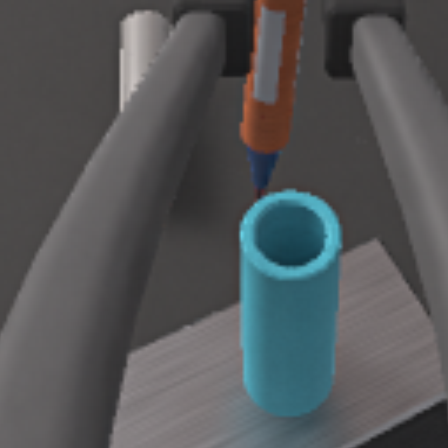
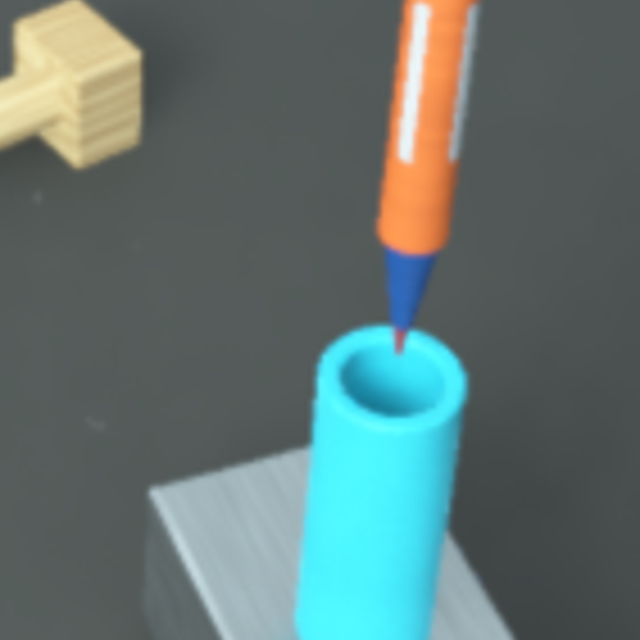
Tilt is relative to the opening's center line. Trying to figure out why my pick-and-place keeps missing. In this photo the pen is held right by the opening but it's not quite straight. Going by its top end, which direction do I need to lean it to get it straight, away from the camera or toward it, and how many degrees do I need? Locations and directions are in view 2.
Toward the camera, 4°
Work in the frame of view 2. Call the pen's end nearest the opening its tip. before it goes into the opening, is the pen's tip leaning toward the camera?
yes
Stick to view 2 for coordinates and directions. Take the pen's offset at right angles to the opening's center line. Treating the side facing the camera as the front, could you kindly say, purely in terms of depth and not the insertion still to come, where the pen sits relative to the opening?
In front of it
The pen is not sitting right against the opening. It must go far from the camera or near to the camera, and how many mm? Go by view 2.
Far from the camera, by 5 mm.
